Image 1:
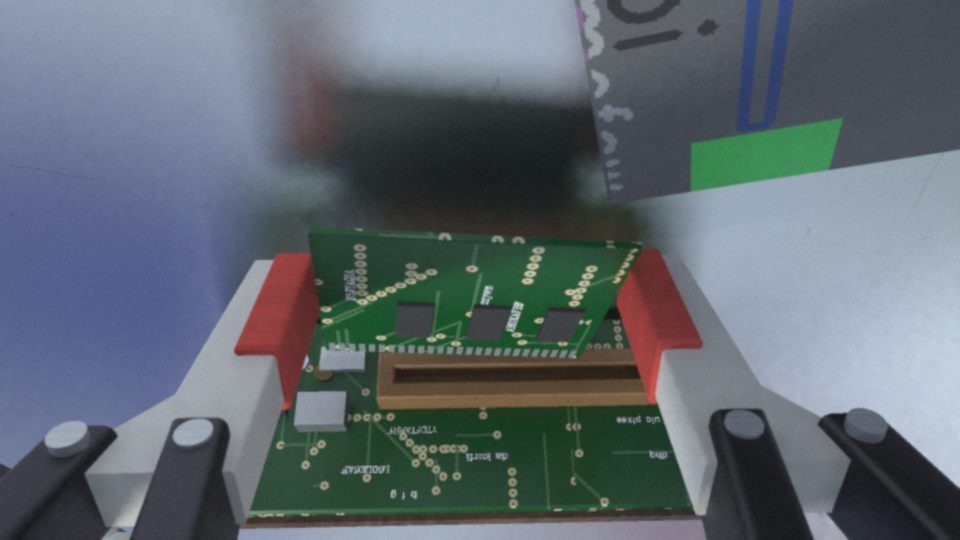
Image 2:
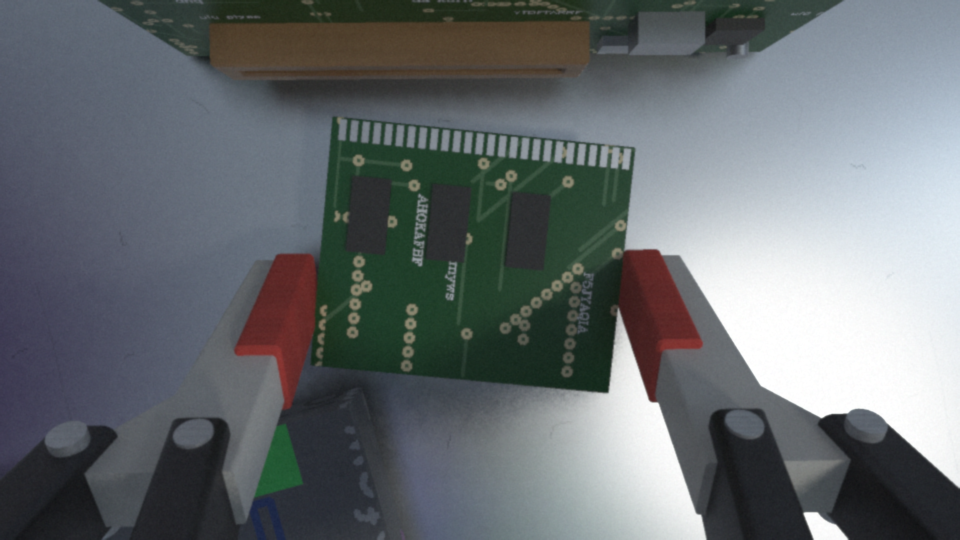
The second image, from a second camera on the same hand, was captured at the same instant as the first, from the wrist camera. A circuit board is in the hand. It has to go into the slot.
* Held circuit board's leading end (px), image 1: (455, 351)
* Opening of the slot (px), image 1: (519, 372)
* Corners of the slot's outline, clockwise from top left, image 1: (394, 366), (641, 362), (643, 377), (394, 381)
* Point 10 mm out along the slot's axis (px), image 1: (521, 354)
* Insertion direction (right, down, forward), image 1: [-0.01, 0.51, 0.86]
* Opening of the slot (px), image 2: (403, 72)
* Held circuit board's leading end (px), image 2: (484, 132)
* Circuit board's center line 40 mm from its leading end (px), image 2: (462, 356)
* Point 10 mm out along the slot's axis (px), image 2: (404, 130)
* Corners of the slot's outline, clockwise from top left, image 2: (240, 71), (563, 69), (561, 73), (247, 76)
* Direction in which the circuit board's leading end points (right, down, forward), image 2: [0.10, -0.99, -0.05]
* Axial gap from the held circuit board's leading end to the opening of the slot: 10.4 mm
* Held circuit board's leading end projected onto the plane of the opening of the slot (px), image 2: (484, 72)
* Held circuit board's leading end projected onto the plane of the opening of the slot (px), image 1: (456, 370)
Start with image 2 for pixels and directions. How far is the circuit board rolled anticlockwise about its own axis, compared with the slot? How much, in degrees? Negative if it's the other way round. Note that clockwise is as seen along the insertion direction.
0
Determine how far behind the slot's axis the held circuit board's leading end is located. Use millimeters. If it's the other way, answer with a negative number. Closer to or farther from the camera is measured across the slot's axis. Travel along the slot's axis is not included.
0.3
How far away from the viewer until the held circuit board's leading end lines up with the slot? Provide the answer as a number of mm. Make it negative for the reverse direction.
-0.3
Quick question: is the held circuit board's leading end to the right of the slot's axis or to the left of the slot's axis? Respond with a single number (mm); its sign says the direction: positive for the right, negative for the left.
14.0
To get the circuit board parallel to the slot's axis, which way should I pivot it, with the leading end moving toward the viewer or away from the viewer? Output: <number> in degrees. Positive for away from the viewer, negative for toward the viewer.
0
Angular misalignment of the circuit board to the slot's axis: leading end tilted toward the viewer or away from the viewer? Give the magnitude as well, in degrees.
0 degrees
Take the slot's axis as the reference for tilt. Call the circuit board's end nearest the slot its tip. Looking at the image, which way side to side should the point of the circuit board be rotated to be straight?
Left
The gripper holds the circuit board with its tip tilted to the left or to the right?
The tip is tilted to the right.
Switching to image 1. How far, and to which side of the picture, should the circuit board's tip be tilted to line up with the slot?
6° to the right
